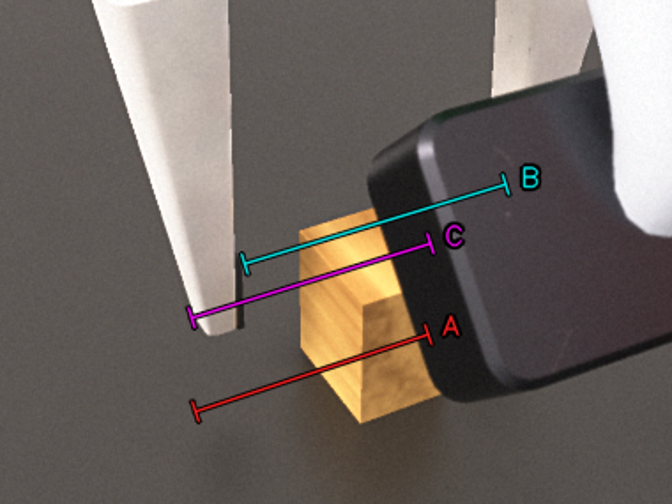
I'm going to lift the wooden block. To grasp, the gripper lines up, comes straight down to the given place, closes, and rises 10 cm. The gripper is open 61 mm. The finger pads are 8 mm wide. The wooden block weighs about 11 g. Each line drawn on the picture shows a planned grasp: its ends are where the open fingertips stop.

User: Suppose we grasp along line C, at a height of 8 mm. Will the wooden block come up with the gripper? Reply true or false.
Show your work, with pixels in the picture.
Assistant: Open fingertips: [191, 317] and [430, 243]
Way in: clear.
Between the pads: nothing. They close 7 mm to the side of it.
Answer: false
